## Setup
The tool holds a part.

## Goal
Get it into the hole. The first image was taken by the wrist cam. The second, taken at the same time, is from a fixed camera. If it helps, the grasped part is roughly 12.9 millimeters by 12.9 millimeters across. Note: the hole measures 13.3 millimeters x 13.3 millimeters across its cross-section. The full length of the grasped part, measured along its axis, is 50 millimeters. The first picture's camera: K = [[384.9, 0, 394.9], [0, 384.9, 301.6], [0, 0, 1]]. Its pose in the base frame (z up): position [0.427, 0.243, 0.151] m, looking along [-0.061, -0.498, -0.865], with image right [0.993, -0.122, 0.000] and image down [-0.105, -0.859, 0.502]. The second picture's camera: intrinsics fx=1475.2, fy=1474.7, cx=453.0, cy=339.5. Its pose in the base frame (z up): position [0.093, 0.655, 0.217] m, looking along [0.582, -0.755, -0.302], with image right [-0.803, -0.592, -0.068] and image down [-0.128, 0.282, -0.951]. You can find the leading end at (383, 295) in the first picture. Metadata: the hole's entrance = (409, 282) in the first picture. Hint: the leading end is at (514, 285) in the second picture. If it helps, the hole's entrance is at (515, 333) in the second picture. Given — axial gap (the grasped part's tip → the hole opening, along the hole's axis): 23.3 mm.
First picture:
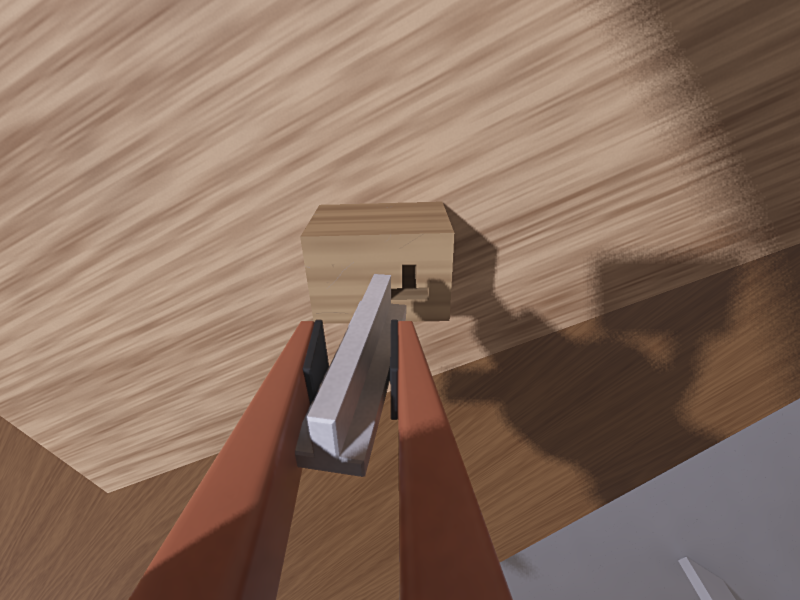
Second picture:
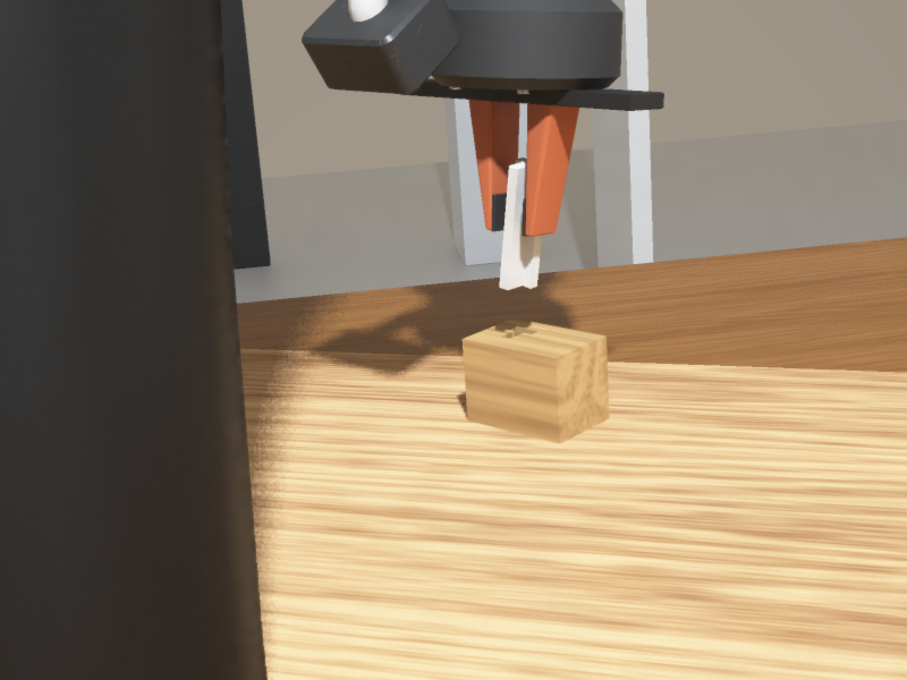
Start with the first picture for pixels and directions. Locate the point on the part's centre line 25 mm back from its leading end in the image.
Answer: (361, 351)
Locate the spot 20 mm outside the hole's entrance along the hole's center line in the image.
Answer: (411, 314)
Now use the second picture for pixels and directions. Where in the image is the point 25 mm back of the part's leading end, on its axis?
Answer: (519, 226)
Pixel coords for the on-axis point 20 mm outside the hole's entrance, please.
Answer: (512, 286)
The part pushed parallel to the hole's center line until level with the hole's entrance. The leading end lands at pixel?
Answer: (517, 341)
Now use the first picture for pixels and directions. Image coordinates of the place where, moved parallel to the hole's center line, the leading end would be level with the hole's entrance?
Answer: (385, 260)
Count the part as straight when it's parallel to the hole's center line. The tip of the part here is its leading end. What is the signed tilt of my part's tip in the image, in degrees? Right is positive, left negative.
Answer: 9.5°
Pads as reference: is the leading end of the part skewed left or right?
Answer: Right
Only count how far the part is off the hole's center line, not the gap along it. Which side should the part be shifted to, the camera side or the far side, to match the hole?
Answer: The far side, 8.2 mm.
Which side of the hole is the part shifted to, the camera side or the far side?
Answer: The camera side, 8.2 mm.
